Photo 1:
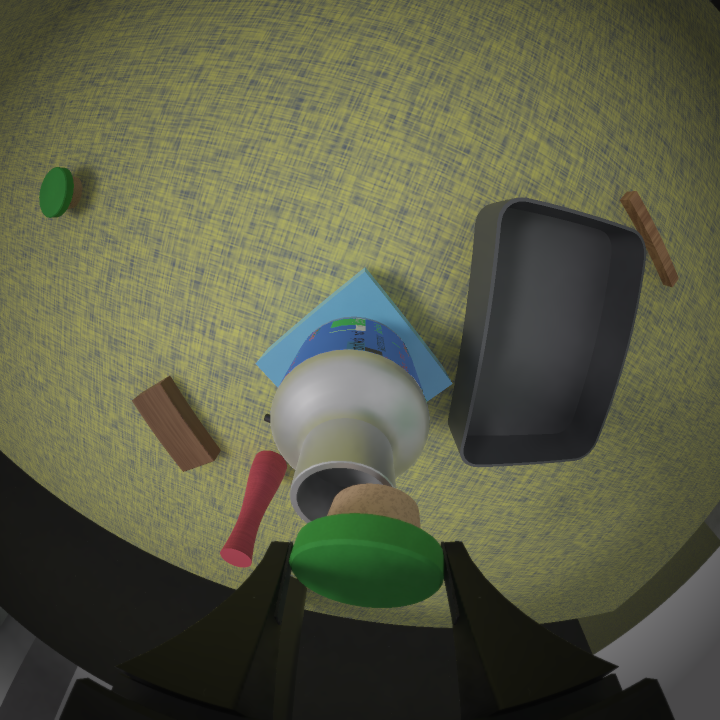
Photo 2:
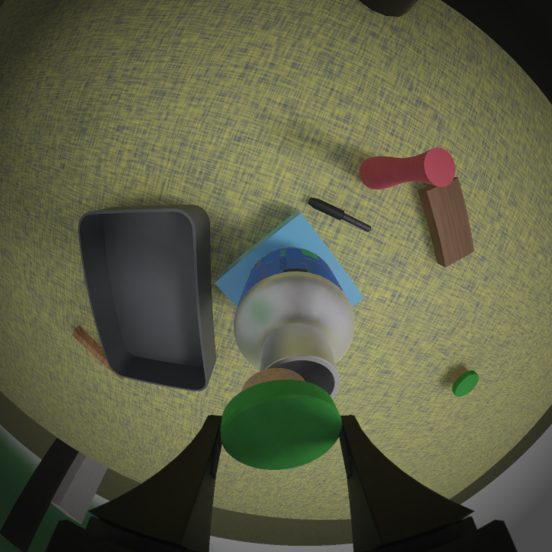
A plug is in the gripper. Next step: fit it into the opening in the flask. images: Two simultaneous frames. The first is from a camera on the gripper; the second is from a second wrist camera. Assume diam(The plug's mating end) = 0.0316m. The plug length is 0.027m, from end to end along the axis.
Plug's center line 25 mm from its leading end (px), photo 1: (365, 576)
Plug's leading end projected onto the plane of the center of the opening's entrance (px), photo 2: (275, 387)
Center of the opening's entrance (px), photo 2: (299, 387)
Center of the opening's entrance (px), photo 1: (343, 502)
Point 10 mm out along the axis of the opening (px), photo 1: (341, 524)
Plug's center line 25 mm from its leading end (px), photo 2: (282, 436)
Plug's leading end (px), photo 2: (274, 394)
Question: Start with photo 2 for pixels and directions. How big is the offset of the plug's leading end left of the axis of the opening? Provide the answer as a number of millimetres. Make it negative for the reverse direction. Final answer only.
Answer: +11.0
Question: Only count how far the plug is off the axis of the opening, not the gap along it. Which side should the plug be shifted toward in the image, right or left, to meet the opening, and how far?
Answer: Right, 11.0 mm
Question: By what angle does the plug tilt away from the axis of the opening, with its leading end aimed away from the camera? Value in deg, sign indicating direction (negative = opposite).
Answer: +5
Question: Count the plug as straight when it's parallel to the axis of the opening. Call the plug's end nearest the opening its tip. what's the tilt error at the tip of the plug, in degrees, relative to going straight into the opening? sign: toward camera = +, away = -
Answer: -5°
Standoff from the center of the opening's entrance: 4.4 mm
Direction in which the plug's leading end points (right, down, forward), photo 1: [0.13, -0.42, 0.90]
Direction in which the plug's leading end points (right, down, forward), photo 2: [-0.13, -0.23, 0.97]
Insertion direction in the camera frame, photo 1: [0.00, -0.34, 0.94]
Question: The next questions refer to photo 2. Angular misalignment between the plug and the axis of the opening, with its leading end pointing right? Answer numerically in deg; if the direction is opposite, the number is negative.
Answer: -8
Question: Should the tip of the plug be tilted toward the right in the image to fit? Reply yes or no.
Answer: yes
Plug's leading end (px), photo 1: (375, 512)
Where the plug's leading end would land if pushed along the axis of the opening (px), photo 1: (375, 503)
